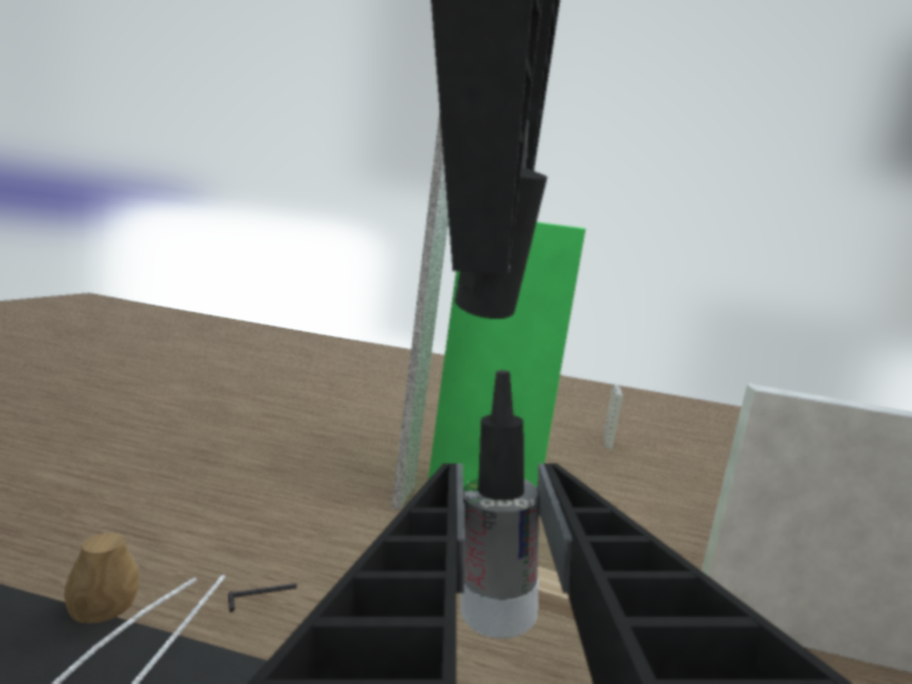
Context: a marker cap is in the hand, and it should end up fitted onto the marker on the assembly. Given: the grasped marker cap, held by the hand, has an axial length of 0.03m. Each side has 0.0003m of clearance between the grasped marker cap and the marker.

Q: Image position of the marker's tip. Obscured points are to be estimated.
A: (503, 371)
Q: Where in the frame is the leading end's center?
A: (484, 306)
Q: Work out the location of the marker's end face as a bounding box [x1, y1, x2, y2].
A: [495, 370, 510, 373]
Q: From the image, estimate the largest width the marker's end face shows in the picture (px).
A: 15
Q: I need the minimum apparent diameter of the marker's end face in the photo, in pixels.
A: 4
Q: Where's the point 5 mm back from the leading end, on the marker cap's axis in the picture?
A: (489, 285)
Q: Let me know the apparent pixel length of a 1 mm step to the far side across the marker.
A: 1.1
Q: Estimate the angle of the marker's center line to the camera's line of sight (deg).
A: 76.0
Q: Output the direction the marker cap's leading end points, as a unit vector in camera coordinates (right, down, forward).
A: [-0.17, 0.88, 0.43]
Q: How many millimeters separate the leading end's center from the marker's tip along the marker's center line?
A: 13.1 mm
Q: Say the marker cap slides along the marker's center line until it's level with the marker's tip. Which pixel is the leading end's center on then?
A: (484, 363)
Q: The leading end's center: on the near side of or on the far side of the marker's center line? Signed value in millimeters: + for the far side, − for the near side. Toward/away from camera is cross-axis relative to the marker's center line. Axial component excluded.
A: 7.4
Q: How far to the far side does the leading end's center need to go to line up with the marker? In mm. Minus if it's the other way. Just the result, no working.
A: -7.4
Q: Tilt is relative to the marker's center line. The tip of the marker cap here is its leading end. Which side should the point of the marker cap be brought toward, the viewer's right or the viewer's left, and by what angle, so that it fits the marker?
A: The viewer's right, 11.1°
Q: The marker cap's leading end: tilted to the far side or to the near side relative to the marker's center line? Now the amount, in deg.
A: 14.4° to the far side
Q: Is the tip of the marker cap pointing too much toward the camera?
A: No
